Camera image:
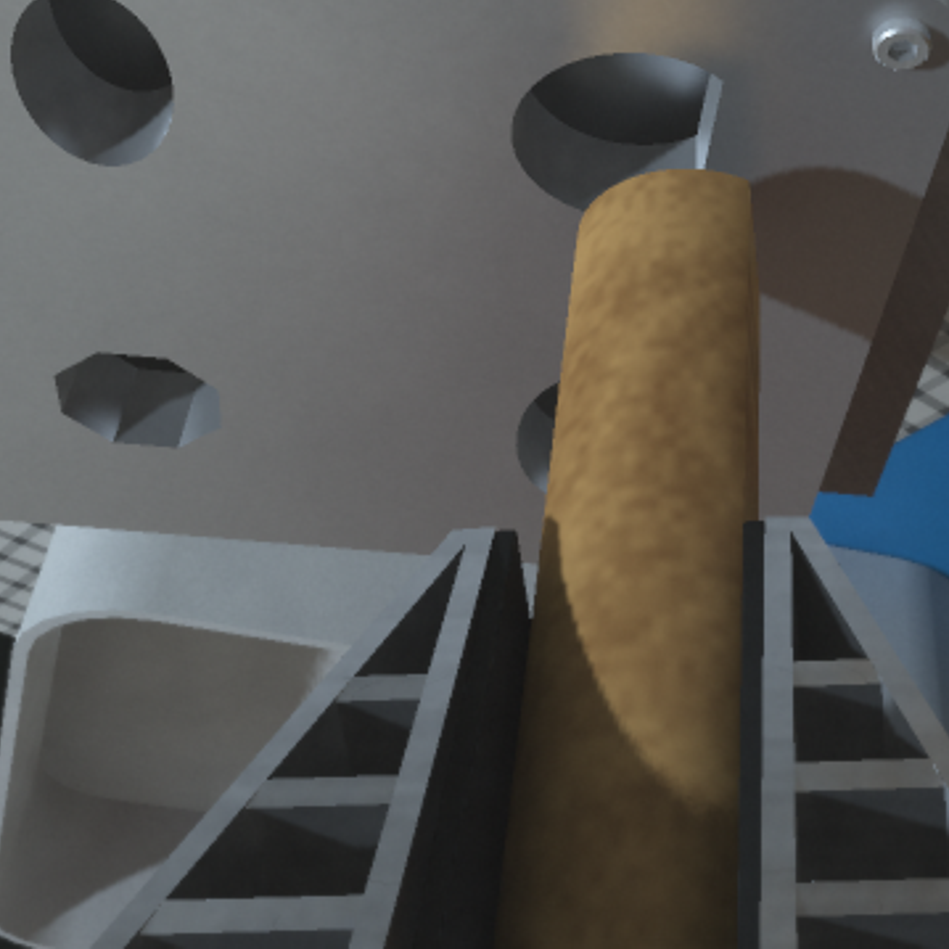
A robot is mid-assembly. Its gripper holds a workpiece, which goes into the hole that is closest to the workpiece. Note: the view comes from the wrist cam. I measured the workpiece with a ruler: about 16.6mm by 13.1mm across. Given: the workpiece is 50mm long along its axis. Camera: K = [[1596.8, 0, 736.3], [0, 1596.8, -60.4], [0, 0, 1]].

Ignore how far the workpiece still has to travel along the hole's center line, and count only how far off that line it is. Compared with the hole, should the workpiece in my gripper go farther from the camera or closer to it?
It should go closer to the camera.

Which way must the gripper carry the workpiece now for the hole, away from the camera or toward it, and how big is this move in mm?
Toward the camera, 4.4 mm.

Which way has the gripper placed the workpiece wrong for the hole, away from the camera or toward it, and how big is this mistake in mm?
Away from the camera, 4.4 mm.

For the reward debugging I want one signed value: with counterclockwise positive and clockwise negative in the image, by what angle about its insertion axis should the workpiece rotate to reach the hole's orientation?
-13°

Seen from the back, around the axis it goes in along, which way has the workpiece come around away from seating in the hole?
Counterclockwise

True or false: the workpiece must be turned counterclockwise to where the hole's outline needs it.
False

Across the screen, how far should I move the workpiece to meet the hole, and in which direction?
4.5 mm to the left
